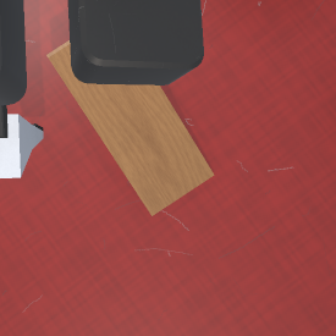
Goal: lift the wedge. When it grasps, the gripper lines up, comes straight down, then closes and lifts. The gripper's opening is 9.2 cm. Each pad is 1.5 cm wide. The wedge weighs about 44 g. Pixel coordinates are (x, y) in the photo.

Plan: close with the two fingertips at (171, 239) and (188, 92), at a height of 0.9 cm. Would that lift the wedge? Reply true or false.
false
